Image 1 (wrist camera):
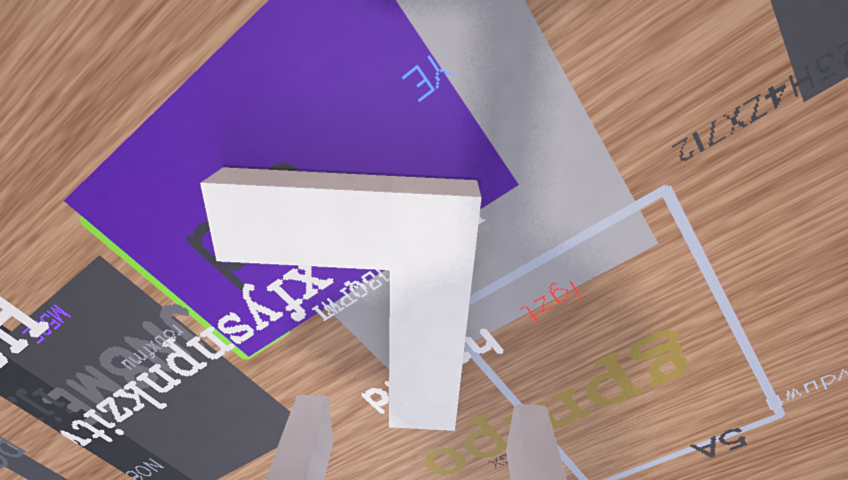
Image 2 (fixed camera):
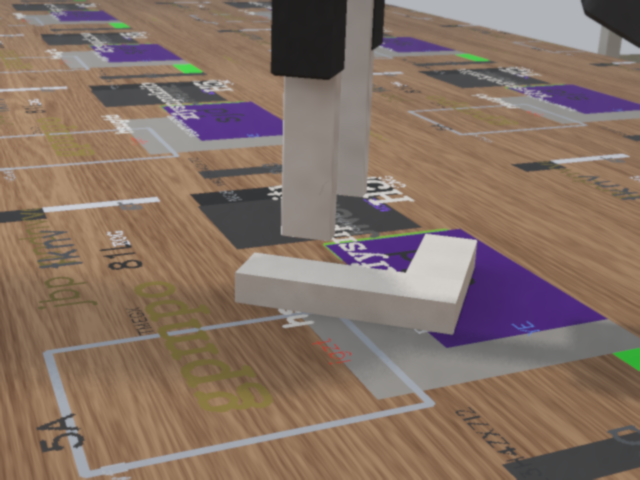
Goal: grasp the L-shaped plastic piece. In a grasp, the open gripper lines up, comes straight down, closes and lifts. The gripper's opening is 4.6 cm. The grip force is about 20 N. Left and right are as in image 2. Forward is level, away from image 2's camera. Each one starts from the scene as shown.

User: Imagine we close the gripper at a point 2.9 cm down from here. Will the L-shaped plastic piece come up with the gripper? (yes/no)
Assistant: yes

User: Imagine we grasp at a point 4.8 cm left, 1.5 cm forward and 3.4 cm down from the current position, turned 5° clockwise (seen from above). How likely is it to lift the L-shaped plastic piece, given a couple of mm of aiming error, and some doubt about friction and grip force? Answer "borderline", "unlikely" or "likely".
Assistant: unlikely

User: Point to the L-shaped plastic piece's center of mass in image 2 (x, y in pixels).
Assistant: (383, 283)

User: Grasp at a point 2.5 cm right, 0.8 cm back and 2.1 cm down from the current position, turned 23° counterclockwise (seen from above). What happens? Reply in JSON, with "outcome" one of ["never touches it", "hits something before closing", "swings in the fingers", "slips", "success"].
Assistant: {"outcome": "never touches it"}

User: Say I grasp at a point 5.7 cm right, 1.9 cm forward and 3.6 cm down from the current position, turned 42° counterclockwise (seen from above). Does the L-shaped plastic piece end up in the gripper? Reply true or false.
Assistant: false

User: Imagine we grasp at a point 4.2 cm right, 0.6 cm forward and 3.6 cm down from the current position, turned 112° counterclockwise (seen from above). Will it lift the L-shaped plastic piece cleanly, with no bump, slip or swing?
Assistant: No
